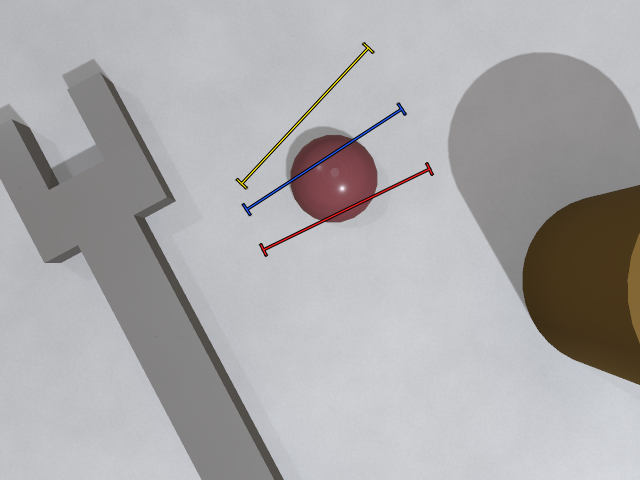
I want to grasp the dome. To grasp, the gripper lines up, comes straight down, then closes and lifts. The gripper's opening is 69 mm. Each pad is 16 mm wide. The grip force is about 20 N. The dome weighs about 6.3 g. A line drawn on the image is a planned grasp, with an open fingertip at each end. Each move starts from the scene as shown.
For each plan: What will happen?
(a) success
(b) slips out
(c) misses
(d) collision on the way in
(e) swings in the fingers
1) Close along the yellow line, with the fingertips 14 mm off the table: c
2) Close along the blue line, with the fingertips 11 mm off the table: b
